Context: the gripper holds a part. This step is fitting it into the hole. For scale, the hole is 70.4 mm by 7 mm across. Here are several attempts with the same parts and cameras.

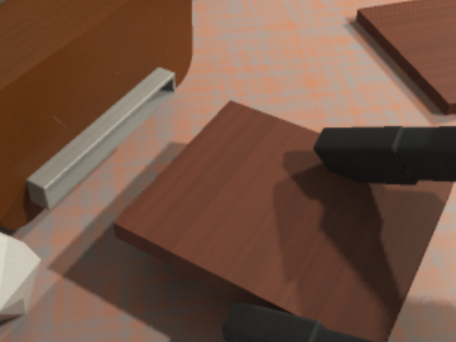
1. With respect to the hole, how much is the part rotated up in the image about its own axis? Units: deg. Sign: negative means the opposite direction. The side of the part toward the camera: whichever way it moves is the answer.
0
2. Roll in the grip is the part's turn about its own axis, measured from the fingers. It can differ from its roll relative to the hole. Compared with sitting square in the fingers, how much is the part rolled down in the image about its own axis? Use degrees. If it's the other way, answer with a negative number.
-15
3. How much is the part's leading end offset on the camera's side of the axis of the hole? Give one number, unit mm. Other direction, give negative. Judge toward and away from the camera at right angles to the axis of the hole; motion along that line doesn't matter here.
0.0
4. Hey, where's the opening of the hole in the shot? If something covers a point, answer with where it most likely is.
[118, 135]

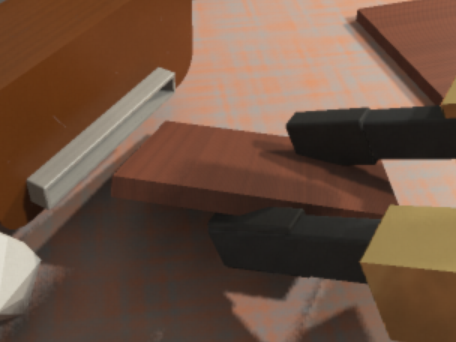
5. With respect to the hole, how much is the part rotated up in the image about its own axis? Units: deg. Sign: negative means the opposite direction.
+26
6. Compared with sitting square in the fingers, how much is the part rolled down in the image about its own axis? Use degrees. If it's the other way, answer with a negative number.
-26
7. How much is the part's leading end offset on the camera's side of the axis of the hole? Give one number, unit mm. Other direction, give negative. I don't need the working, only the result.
+1.8
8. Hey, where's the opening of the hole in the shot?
[118, 135]

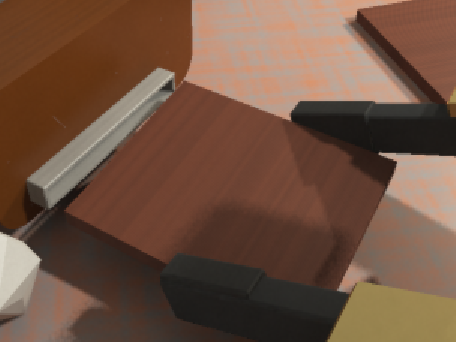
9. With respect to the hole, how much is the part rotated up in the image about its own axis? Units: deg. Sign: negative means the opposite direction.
-5
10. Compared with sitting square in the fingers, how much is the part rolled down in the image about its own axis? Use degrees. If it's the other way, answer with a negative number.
+5
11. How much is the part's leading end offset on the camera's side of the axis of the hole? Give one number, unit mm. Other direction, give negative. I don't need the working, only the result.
+2.7
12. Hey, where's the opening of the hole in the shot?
[118, 135]

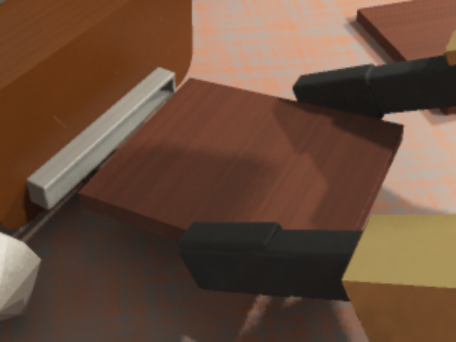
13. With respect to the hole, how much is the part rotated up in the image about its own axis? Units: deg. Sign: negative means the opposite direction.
0
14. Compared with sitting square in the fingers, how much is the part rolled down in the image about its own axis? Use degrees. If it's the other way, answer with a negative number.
0
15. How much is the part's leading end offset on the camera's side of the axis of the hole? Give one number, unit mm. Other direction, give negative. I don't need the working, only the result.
-1.4
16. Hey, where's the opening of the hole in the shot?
[118, 135]

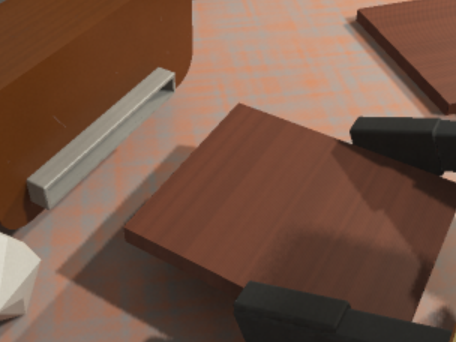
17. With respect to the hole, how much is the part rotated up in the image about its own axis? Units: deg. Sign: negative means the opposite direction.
0
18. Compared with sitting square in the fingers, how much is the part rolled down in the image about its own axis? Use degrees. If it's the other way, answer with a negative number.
0
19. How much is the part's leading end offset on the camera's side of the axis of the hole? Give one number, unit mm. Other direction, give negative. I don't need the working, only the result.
0.0
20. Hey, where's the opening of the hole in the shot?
[118, 135]
